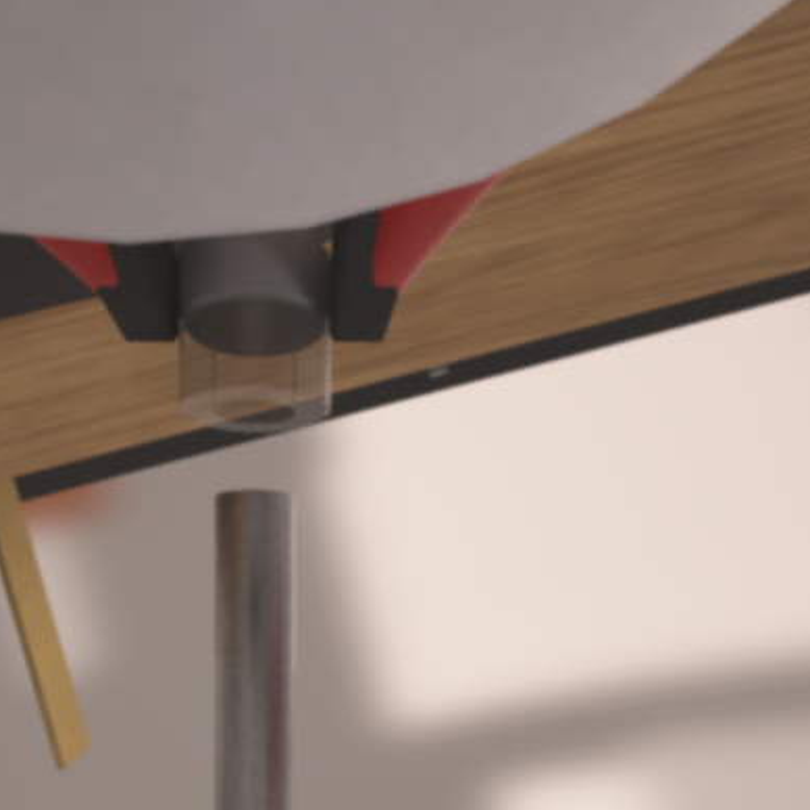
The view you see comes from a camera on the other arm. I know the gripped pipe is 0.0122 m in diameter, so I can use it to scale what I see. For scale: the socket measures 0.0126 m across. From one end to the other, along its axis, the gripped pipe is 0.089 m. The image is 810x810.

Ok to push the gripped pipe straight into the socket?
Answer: Yes. It's lined up and straight, so guide it straight in.

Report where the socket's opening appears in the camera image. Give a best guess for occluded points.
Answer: (254, 412)

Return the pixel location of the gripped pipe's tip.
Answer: (254, 496)

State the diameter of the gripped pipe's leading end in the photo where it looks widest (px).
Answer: 79 px

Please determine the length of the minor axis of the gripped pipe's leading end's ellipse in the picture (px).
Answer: 13 px

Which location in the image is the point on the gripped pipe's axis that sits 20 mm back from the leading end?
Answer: (254, 626)

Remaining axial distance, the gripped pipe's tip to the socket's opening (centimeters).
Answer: 1.3 cm

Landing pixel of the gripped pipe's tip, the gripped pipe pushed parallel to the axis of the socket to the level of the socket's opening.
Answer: (254, 412)
